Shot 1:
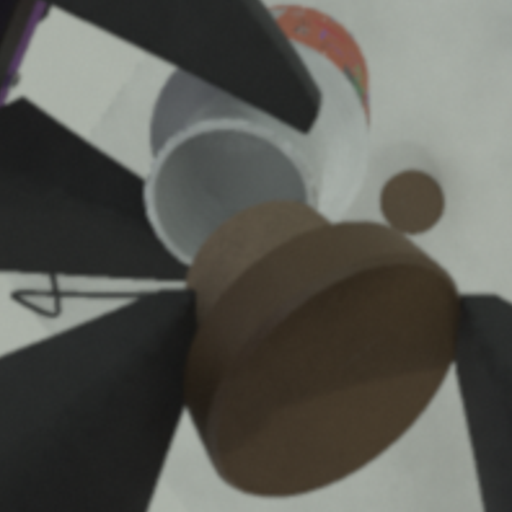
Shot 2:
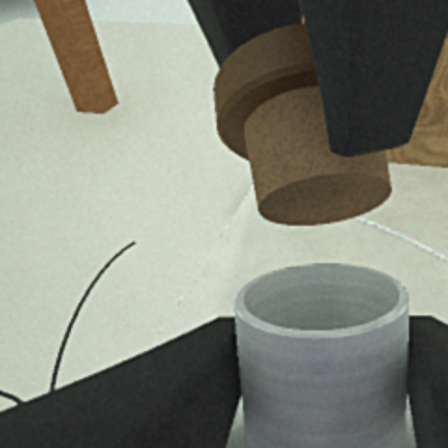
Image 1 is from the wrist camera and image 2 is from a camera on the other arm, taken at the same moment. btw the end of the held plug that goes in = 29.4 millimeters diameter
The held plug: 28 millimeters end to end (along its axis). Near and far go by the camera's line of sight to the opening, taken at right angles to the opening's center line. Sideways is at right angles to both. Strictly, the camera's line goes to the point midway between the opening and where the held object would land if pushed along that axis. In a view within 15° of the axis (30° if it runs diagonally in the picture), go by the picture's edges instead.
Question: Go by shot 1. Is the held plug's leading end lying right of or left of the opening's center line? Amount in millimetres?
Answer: Right, 10.1 mm
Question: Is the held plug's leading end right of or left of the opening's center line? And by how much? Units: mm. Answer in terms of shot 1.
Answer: Right, 10.1 mm
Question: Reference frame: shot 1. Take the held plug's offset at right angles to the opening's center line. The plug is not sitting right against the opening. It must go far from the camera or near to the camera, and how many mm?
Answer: Near to the camera, by 2.1 mm.
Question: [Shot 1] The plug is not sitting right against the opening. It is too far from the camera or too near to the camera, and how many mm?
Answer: Too far from the camera, by 2.1 mm.
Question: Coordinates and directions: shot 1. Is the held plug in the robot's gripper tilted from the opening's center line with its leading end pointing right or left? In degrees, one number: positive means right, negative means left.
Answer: -34
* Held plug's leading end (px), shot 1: [263, 271]
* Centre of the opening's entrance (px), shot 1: [230, 203]
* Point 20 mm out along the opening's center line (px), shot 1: [205, 253]
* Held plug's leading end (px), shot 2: [325, 202]
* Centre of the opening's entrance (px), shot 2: [321, 292]
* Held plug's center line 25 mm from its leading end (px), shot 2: [308, 100]
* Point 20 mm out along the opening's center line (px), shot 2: [319, 191]
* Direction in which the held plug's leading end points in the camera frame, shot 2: [0.16, 0.94, -0.31]
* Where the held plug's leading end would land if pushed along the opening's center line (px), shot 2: [327, 272]
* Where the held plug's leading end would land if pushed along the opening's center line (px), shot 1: [276, 231]
